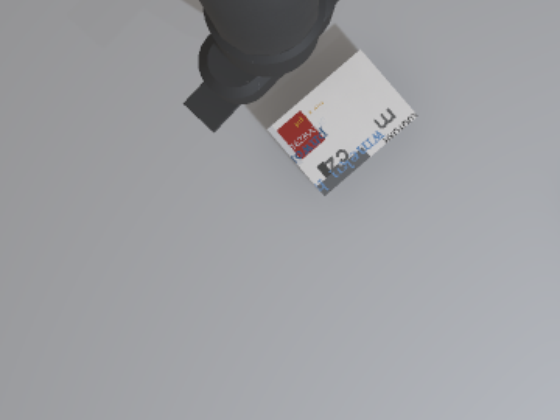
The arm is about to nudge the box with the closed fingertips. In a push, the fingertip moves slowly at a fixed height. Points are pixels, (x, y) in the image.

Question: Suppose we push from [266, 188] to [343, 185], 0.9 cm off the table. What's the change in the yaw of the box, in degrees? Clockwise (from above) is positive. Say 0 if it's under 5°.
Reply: -25
